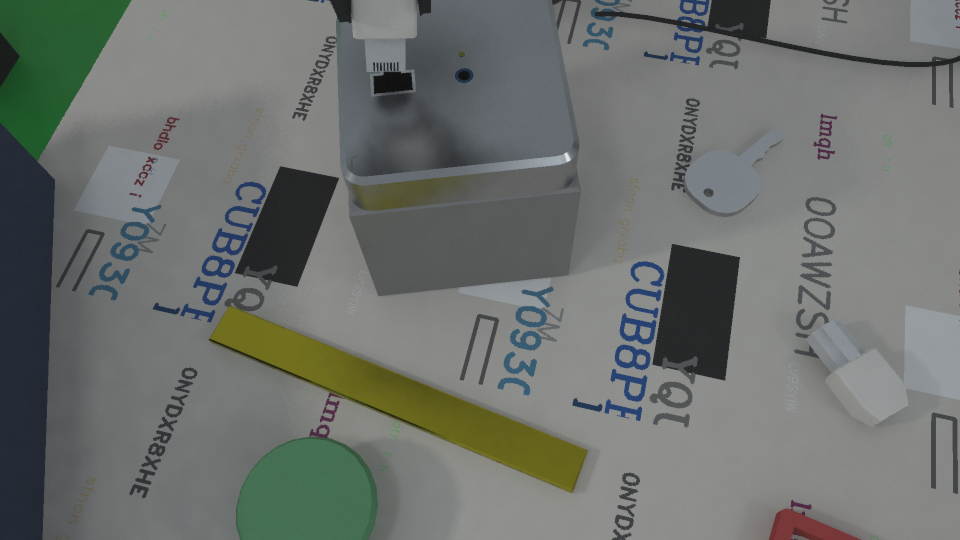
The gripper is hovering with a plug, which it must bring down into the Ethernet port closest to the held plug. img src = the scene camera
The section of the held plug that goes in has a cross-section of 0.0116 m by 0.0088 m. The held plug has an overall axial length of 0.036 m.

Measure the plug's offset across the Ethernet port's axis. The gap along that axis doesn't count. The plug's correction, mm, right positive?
1.0 mm
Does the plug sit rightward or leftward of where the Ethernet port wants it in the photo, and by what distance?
Leftward, 1.0 mm
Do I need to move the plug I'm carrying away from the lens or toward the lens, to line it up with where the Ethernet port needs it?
I need to move it toward the lens.
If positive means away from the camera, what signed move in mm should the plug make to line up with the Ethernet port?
-1.0 mm
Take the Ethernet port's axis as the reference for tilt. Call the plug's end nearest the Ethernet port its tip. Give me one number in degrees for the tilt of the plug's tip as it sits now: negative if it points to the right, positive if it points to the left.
+7°
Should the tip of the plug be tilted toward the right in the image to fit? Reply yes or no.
yes
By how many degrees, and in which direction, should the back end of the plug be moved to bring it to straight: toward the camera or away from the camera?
3°, toward the camera
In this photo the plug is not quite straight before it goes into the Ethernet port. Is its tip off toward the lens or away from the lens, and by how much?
Toward the lens, 3°
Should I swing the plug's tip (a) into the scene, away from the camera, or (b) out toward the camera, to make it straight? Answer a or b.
a
